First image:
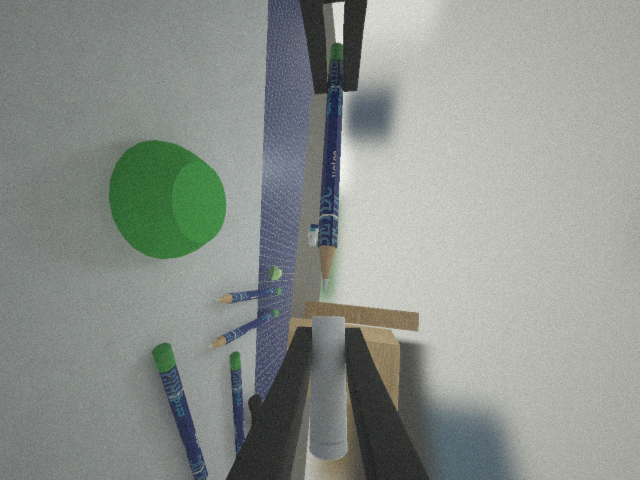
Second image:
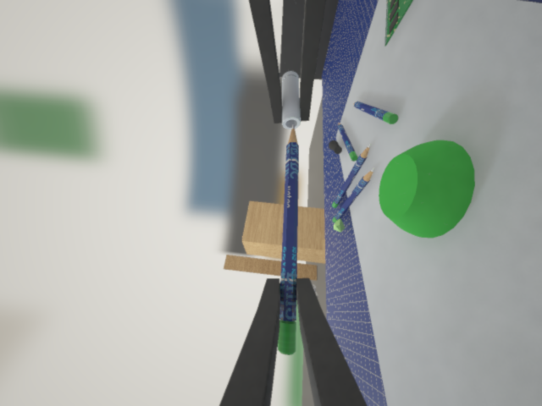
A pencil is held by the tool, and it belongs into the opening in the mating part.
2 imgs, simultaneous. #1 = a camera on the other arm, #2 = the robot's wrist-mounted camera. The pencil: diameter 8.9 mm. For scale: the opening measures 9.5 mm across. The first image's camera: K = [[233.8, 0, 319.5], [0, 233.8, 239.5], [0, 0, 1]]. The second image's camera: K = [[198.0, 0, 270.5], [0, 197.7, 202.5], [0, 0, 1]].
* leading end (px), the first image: x=325, y=290
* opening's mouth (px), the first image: x=328, y=316
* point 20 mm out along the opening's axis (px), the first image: x=328, y=272
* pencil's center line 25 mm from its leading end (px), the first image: x=327, y=233
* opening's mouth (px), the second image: x=291, y=123
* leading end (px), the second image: x=293, y=124
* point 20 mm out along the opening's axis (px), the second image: x=291, y=145
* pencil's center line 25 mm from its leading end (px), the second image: x=292, y=153
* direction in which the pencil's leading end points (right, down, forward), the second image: [0.06, -0.93, 0.36]
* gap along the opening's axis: 10.5 mm
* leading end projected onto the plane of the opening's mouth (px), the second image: x=293, y=113
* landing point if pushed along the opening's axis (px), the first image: x=324, y=316
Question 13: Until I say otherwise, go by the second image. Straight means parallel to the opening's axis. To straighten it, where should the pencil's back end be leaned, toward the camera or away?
It should be leaned away from the camera.
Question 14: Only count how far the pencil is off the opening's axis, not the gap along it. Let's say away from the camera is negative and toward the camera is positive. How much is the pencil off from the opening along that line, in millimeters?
+11.1 mm
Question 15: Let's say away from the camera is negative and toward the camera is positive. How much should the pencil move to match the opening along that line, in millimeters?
-11.1 mm
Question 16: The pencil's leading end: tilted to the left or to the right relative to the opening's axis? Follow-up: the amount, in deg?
right, 3 degrees
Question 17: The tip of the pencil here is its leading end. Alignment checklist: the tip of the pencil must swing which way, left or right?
left
